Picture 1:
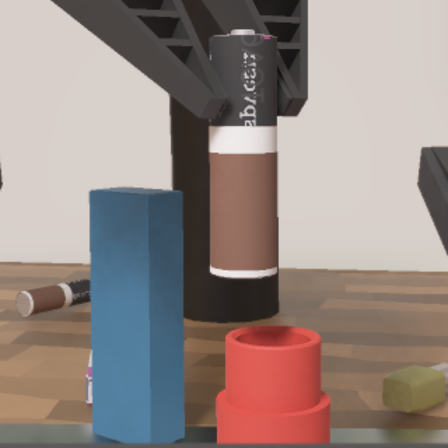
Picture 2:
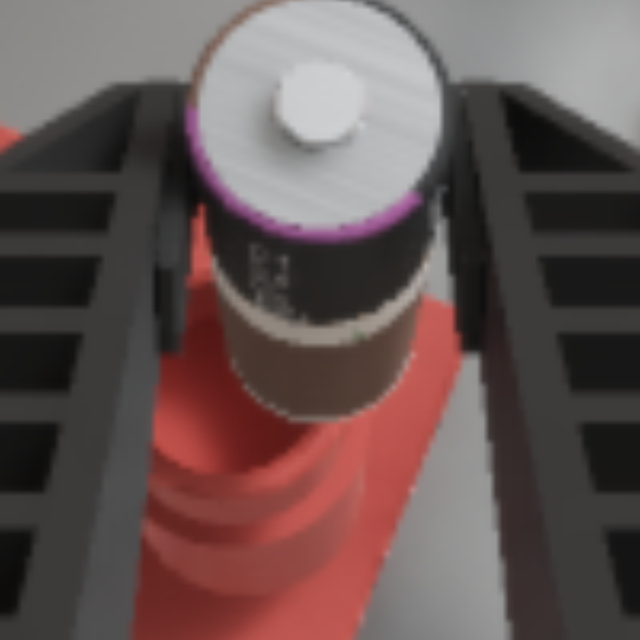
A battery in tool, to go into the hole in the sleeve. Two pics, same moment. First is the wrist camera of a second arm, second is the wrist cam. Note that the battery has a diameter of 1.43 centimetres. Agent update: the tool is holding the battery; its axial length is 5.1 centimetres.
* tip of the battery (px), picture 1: [243, 273]
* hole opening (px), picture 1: [273, 335]
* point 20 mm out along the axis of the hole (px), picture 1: [273, 244]
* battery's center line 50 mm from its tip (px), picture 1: [243, 36]
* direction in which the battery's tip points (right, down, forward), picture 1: [0.01, 1.00, 0.07]
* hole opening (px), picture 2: [226, 373]
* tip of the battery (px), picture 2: [319, 330]
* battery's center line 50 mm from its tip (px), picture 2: [319, 110]
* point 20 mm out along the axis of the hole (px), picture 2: [214, 315]
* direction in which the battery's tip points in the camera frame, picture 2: [0.00, 0.33, 0.95]
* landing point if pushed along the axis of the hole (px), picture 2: [319, 371]
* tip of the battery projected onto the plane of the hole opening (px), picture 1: [244, 340]
